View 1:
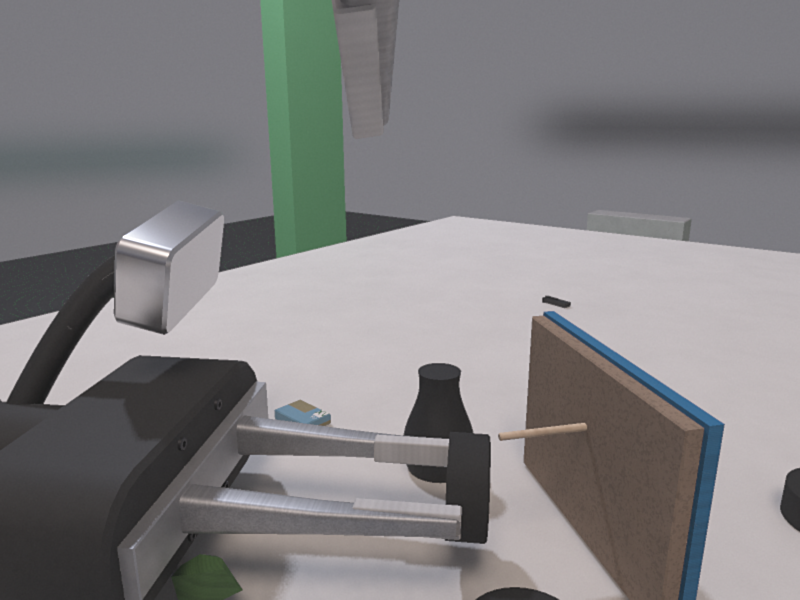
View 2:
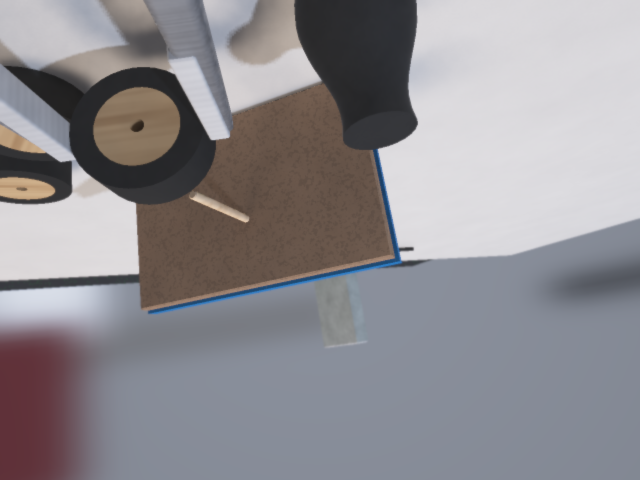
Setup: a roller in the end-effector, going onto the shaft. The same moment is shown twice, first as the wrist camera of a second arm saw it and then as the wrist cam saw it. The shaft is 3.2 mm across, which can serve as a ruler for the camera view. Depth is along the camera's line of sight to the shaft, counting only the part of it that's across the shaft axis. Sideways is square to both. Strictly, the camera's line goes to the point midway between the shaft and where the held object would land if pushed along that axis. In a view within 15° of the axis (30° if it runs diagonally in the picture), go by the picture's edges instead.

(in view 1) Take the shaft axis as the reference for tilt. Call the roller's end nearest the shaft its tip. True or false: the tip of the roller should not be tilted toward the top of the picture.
False
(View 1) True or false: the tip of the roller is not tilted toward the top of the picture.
True
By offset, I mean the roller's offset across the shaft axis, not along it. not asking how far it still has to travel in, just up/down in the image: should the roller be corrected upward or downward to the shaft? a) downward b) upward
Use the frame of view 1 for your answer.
b
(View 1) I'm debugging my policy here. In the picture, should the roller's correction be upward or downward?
Upward
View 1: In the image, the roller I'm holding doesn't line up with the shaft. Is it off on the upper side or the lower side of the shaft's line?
lower
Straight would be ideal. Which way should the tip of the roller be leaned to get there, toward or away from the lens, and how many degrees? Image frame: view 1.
Away from the lens, 16.4°
